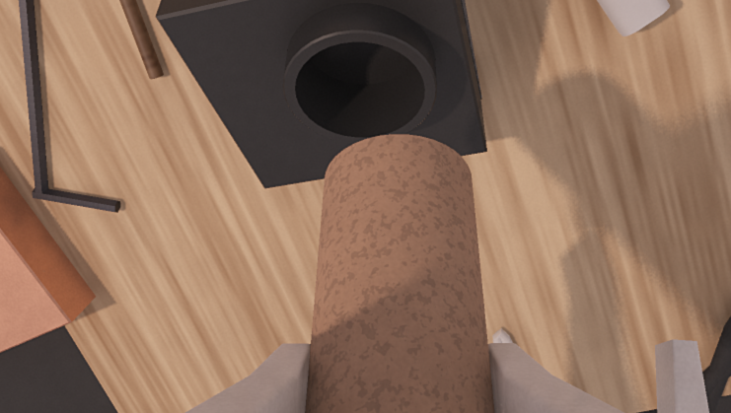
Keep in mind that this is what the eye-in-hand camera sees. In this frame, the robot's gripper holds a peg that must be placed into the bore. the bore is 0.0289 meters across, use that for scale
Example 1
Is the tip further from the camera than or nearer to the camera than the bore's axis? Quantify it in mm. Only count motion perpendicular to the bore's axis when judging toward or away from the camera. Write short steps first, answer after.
Tip at [398, 185], bore at [360, 93]
Gap along the axis ≈ 28.1 mm
Pushed straight in, it lands at [396, 85]
Its miss has a component of 8.0 px nearer to the camera
Scale that way ≈ 3.34 px/mm
Offset = 8.0 / 3.34 = 2.4 mm
=> 2.4 mm nearer
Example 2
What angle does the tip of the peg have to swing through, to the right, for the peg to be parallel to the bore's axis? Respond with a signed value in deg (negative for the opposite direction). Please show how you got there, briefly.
Tip at [398, 185]
30 mm back along its center line: [399, 325]
If it were straight, that would be at [400, 325]
The difference has a component of 0.8 px to the left
At about 6.04 px/mm, that's 0.8 / 6.04 = 0.1 mm
Its back end leans asin(0.1 / 30) = 0° that way
=> 0
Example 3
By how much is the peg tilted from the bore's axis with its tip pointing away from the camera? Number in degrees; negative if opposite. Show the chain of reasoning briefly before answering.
If it were straight, the peg would be seen about 51° from end-on
It's seen about 51° from end-on
Its back end leans 51 - 51 = 0°
=> 0
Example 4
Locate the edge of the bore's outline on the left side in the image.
[295, 92]
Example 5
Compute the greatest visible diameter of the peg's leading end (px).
147
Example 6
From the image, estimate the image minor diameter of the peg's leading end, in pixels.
93
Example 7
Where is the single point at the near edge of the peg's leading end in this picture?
[400, 134]
